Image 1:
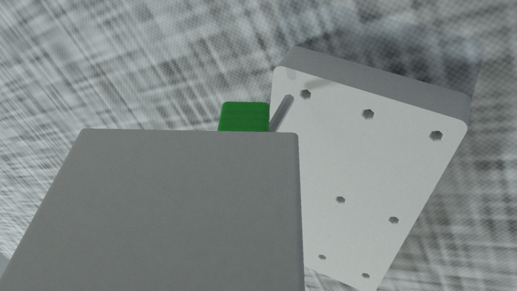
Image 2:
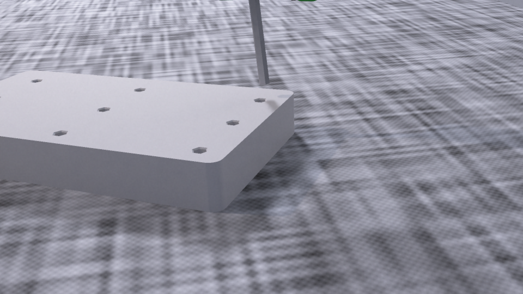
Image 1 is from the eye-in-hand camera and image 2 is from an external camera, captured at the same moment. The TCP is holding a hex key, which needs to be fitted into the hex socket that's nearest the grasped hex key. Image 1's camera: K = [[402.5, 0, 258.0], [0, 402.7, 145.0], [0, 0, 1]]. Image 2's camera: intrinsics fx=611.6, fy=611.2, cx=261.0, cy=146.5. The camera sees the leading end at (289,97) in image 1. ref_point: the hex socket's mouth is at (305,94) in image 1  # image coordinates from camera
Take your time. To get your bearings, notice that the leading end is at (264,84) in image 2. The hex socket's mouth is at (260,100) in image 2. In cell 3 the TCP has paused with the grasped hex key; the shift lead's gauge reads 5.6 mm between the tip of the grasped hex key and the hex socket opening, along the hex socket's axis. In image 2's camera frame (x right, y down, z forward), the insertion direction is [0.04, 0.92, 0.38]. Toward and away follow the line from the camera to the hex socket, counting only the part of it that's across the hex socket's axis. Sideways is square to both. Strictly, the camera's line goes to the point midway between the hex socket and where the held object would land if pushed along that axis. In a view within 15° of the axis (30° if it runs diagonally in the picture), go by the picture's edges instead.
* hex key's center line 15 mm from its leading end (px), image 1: (276,120)
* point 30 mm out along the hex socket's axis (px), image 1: (278,137)
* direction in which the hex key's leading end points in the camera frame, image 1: [0.40, -0.69, 0.60]
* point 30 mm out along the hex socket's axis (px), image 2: (257,28)
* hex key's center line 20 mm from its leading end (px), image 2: (258,37)
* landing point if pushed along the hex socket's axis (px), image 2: (265,96)
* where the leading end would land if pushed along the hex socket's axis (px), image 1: (294,90)
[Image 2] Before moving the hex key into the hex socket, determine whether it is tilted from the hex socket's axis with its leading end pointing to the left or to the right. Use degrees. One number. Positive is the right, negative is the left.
5
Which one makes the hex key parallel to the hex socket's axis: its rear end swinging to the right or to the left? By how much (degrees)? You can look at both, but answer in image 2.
5 degrees right
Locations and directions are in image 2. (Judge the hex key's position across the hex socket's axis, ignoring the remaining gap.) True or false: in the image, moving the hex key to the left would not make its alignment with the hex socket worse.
True
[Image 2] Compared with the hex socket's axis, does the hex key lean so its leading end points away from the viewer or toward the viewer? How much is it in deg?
1 degree toward
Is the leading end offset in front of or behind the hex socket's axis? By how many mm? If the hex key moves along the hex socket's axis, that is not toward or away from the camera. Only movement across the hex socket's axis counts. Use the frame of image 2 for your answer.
5 mm behind
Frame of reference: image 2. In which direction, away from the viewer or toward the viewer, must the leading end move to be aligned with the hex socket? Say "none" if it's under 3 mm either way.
toward
